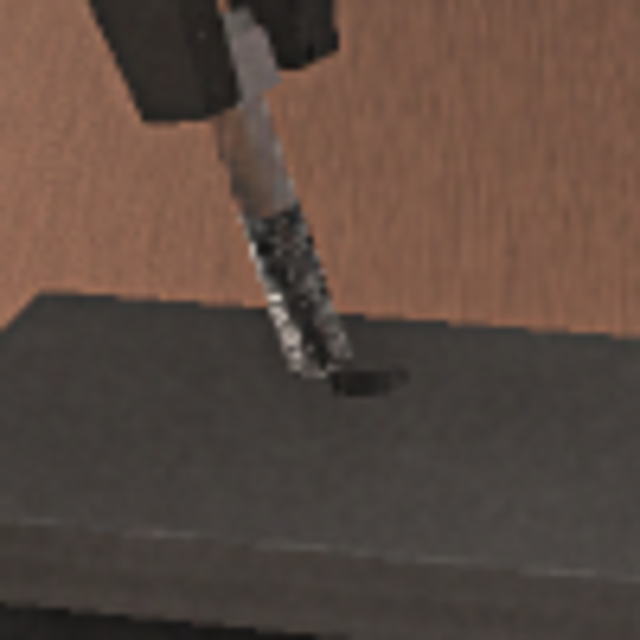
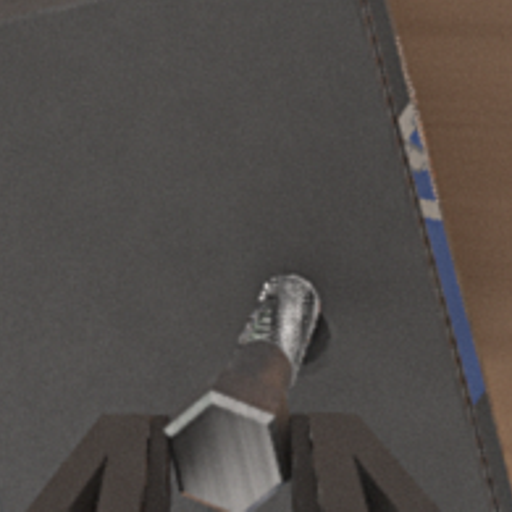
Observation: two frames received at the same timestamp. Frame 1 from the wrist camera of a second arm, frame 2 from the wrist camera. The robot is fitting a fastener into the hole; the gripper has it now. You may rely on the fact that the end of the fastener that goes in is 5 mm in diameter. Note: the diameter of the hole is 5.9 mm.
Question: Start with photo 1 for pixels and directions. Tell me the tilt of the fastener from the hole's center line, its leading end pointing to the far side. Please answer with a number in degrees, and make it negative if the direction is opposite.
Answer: 3.2

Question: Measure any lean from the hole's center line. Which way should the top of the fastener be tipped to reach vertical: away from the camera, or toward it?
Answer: away

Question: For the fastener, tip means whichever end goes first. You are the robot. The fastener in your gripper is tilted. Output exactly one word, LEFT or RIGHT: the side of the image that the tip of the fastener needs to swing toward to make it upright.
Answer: LEFT

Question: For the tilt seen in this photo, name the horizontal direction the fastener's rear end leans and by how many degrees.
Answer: Left, 13.3°

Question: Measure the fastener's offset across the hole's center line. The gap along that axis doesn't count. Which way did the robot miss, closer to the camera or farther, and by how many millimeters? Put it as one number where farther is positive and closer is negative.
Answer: +2 mm

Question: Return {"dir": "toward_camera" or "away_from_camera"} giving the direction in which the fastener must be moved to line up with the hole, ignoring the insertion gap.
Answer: {"dir": "toward_camera"}
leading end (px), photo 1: (321, 363)
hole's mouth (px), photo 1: (365, 377)
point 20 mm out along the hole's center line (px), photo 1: (348, 133)
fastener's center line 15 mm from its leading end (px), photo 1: (264, 194)
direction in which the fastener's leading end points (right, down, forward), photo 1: [0.28, 0.77, 0.57]
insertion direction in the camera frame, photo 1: [0.05, 0.84, 0.54]
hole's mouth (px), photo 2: (295, 338)
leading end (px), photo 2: (290, 302)
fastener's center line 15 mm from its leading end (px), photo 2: (259, 376)
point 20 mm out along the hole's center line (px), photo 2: (302, 489)
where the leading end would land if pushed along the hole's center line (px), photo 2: (290, 297)
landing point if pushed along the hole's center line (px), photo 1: (322, 371)

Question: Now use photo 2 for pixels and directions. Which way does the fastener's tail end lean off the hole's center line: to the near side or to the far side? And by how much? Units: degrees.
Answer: 9.6° to the near side

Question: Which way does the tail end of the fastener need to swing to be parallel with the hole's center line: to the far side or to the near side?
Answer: far side
